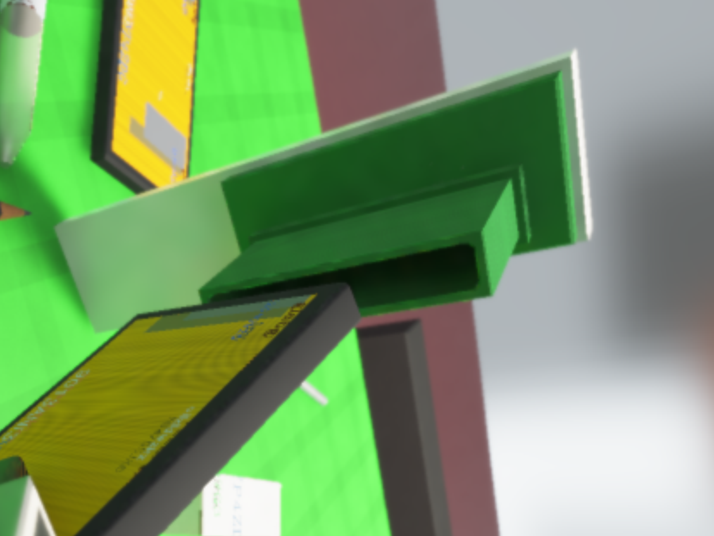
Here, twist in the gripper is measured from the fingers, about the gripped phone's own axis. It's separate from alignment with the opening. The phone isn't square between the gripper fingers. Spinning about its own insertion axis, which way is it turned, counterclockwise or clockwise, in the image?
counterclockwise

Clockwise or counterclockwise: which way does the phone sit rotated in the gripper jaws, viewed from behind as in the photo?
Counterclockwise

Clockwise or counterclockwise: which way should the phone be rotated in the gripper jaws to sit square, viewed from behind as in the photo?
Clockwise

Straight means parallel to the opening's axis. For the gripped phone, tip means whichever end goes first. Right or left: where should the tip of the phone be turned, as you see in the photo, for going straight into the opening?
left

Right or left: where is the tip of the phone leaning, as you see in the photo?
right

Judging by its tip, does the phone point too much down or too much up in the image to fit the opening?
up

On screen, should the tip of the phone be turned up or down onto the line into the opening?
down

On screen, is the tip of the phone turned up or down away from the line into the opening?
up

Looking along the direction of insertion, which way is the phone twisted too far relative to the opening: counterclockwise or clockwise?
counterclockwise

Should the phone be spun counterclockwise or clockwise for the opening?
Clockwise

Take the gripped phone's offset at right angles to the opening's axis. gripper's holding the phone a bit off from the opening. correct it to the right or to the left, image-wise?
to the right

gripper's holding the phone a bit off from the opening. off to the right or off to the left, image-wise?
to the left

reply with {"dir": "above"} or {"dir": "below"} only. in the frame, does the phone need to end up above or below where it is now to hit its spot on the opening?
{"dir": "below"}

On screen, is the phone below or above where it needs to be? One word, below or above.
above

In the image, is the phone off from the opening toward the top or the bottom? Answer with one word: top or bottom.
top
